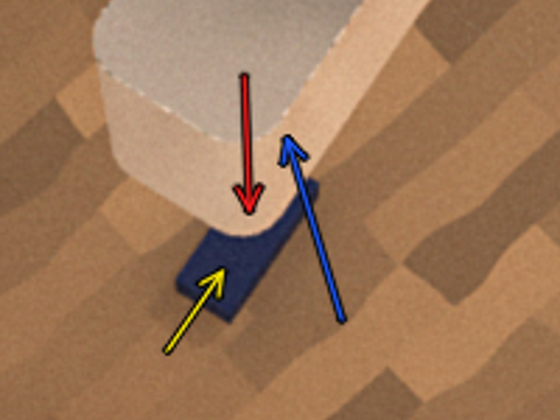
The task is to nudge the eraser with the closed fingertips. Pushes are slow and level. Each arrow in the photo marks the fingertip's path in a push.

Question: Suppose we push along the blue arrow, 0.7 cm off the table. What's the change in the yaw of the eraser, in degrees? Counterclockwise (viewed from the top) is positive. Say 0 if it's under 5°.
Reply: 32
